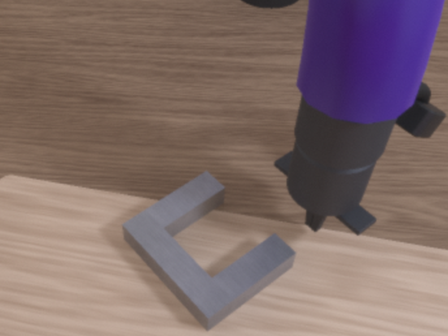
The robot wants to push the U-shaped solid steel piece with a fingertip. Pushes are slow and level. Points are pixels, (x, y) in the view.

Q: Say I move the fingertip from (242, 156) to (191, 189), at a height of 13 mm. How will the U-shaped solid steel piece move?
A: It slides, and turns counterclockwise by about 10° (seen from above).
